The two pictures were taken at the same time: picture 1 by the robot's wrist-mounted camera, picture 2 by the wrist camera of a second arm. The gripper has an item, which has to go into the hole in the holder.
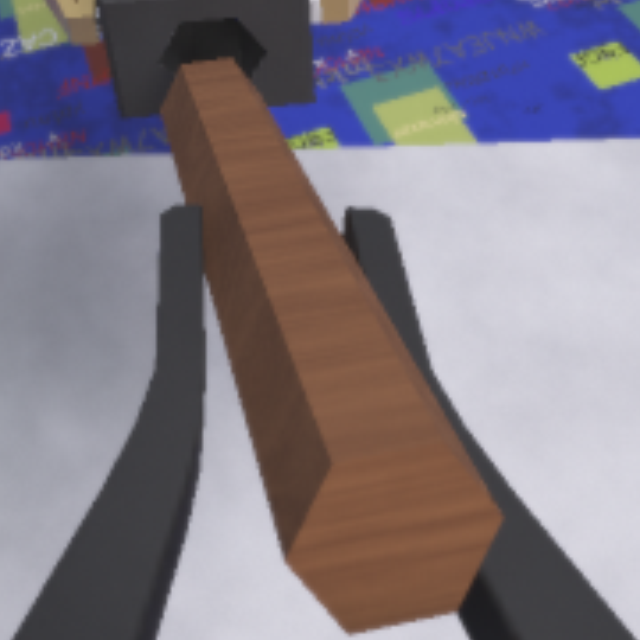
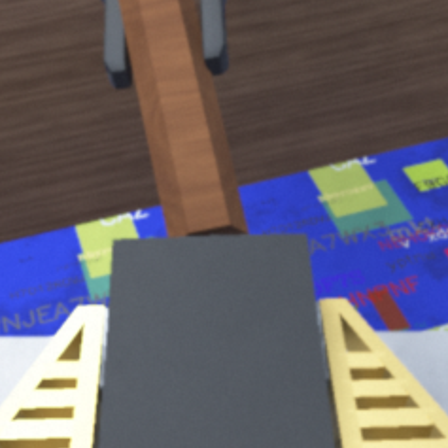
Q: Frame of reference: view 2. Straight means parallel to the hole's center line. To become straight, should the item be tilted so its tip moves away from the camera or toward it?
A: It should be tilted so its tip moves toward the camera.

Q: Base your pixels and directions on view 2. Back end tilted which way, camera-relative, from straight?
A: Toward the camera.

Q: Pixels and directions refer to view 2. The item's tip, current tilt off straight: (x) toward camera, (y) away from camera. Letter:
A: y

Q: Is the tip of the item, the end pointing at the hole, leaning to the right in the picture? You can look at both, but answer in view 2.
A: Yes
